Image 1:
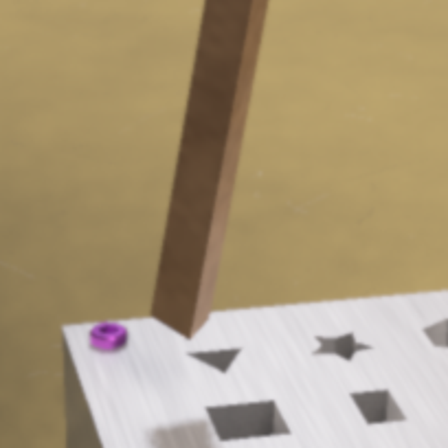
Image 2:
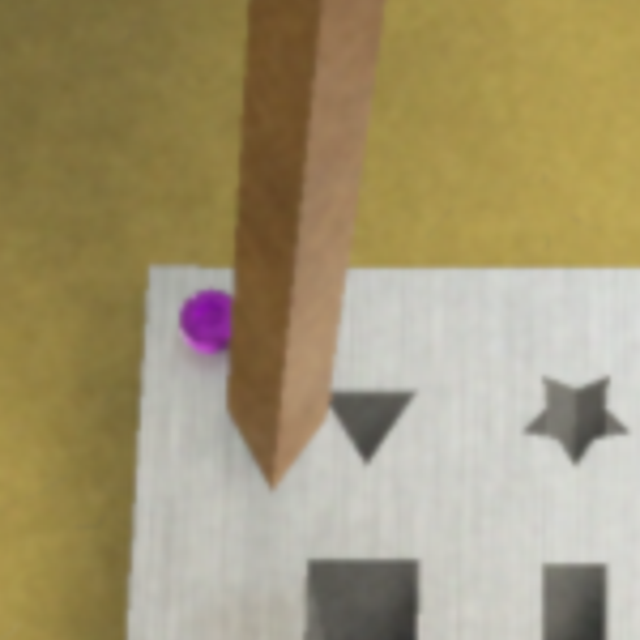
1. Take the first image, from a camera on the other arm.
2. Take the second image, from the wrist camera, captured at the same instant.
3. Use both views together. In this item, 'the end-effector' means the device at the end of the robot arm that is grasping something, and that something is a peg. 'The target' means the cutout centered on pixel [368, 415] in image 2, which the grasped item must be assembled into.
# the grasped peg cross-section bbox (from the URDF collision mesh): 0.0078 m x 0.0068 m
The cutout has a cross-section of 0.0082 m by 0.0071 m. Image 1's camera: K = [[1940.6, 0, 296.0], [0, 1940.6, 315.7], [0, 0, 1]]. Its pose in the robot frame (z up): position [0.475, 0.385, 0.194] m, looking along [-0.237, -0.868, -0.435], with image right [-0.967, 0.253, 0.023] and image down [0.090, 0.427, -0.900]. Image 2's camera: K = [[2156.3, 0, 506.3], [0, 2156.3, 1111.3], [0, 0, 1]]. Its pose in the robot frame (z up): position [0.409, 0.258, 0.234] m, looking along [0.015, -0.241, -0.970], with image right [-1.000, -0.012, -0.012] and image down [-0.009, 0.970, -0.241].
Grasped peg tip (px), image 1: (182, 327)
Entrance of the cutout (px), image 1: (217, 358)
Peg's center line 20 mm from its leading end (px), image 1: (209, 180)
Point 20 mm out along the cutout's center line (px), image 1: (218, 219)
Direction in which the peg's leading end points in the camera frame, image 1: [-0.19, 0.90, 0.39]
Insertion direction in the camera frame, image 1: [-0.02, 0.90, 0.44]
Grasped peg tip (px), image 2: (274, 442)
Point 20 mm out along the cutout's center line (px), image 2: (347, 263)
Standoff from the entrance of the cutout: 9 mm
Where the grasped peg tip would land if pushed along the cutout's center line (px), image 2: (287, 502)
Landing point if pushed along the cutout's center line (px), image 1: (182, 390)
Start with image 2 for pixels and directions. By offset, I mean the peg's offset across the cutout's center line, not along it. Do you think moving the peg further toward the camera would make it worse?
Yes
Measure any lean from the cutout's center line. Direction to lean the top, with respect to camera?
Away from the camera.
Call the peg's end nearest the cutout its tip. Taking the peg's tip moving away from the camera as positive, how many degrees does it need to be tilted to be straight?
-2°
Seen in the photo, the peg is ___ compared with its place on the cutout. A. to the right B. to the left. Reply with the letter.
B
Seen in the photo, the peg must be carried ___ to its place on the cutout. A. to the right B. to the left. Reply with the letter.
A
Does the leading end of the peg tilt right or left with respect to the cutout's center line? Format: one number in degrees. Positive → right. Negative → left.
-10
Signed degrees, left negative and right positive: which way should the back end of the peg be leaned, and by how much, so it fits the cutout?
-10°
